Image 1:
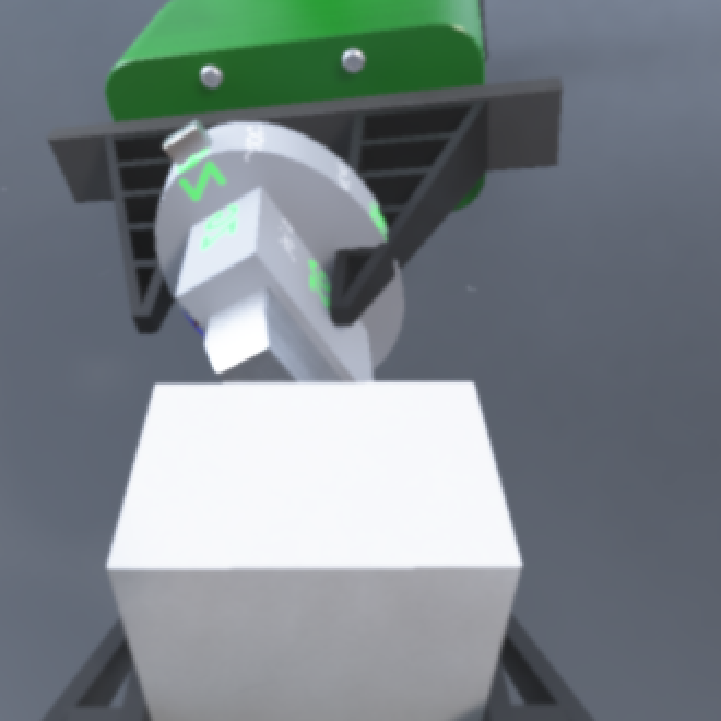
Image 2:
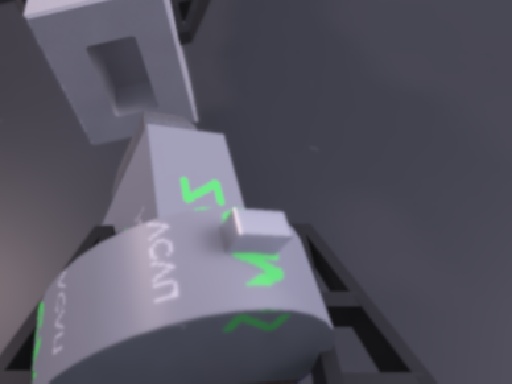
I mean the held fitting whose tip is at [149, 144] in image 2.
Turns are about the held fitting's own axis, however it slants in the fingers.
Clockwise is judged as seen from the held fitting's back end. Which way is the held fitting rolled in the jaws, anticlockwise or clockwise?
clockwise
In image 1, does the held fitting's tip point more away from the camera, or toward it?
toward
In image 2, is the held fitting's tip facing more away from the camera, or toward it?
away
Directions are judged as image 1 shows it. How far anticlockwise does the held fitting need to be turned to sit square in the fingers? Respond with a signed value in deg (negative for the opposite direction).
-23
